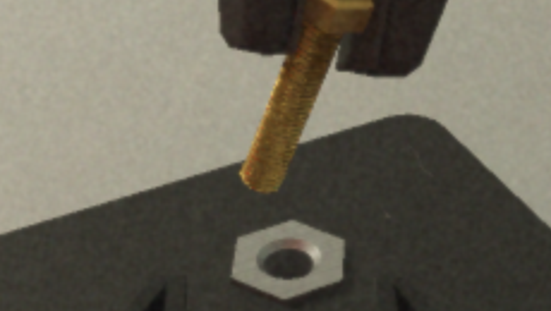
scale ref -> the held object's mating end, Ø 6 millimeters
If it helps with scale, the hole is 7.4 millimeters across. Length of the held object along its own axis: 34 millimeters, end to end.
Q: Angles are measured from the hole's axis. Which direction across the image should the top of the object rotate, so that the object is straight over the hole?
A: Left

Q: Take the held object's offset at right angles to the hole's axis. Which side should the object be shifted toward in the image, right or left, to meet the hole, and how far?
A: Right, 3.5 mm

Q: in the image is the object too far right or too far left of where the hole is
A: too far left

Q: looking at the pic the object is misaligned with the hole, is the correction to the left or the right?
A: to the right

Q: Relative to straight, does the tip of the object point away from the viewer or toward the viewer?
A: away
